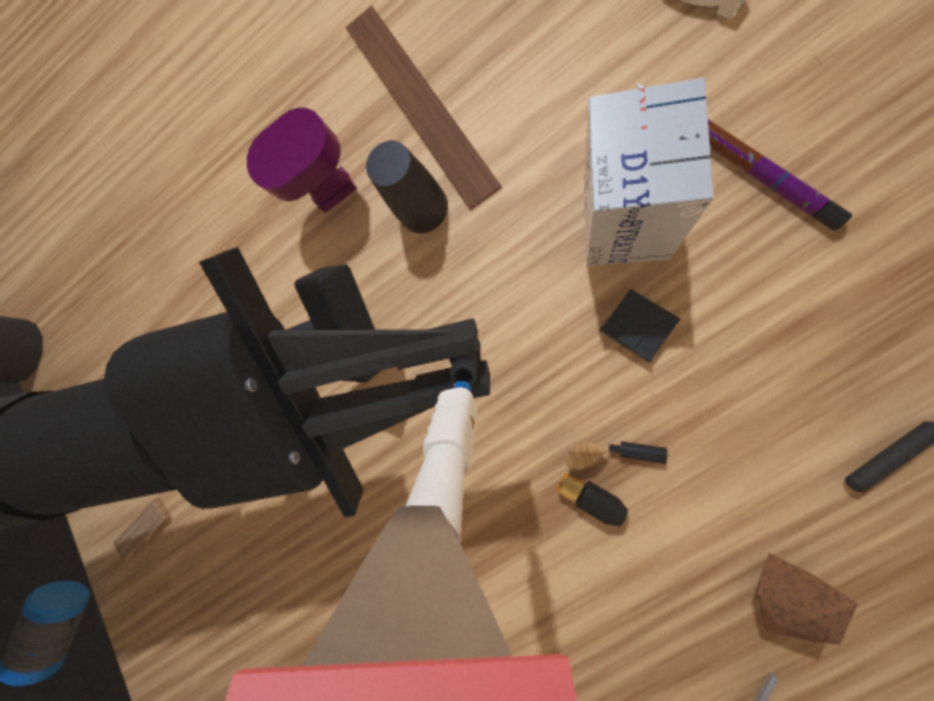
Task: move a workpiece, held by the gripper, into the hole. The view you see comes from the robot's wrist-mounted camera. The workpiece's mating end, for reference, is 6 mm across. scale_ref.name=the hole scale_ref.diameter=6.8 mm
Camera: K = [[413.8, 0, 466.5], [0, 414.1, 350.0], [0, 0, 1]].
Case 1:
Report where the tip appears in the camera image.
(462, 387)

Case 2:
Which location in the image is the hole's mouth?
(462, 377)

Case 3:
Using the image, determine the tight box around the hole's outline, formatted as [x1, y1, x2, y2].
[453, 368, 472, 385]

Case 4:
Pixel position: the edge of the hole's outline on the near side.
(463, 368)

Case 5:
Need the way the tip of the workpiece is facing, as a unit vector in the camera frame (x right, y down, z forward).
[0.10, -0.39, 0.92]

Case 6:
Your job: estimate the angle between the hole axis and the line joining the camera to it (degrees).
31

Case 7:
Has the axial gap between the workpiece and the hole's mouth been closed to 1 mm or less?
no

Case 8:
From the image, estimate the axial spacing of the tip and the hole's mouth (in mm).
6.8

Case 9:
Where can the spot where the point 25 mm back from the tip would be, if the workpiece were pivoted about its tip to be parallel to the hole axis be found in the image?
(458, 434)

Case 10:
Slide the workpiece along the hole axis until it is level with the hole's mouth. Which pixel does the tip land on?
(463, 376)

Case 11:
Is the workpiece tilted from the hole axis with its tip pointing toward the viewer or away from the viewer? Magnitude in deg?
4 degrees away

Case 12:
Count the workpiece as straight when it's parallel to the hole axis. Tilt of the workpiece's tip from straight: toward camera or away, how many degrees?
Away, 4°

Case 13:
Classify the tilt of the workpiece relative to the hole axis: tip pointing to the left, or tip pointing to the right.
right

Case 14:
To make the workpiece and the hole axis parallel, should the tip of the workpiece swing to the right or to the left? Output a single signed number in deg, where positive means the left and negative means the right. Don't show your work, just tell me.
4
